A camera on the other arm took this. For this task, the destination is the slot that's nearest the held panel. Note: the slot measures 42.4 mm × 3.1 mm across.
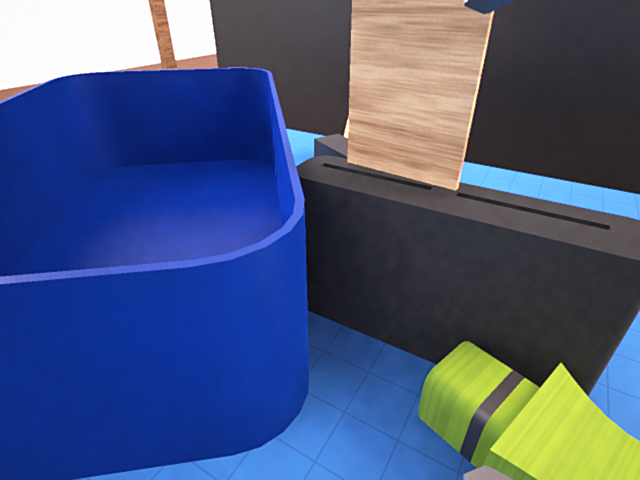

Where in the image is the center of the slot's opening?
[373, 175]

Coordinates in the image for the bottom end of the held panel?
[398, 174]

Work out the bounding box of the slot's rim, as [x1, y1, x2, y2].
[320, 163, 432, 190]

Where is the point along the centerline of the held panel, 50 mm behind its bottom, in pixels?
[416, 6]

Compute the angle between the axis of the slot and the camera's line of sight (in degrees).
67°

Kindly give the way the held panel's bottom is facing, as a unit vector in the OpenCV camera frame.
[0.01, 0.84, 0.55]

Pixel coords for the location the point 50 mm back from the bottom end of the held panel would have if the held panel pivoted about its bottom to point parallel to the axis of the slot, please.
[417, 6]

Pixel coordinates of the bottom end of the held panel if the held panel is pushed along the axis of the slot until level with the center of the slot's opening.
[398, 179]

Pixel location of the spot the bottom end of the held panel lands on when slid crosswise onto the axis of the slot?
[373, 170]

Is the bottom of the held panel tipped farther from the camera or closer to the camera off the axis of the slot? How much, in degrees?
0°

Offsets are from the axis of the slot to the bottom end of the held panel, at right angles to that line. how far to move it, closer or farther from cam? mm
farther, 2.2 mm

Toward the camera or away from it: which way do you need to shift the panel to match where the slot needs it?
Away

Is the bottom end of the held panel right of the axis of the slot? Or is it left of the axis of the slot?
Right

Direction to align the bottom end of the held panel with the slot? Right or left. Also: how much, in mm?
Left, 8.7 mm

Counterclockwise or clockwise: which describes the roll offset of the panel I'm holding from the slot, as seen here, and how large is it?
Clockwise, 6°.

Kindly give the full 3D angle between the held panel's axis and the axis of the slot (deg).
1°
